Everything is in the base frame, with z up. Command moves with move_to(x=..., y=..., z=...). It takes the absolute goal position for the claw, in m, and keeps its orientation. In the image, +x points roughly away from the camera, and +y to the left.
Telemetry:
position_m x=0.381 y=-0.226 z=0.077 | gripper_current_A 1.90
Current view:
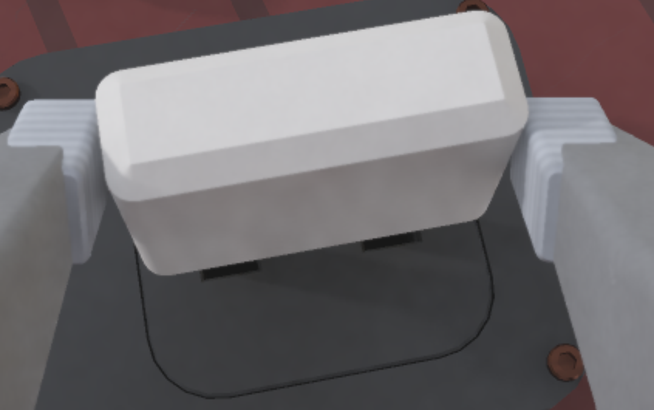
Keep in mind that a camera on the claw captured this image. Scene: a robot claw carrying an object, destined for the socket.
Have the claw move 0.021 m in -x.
move_to(x=0.360, y=-0.226, z=0.077)
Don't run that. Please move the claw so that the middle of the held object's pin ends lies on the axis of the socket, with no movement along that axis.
move_to(x=0.381, y=-0.226, z=0.077)
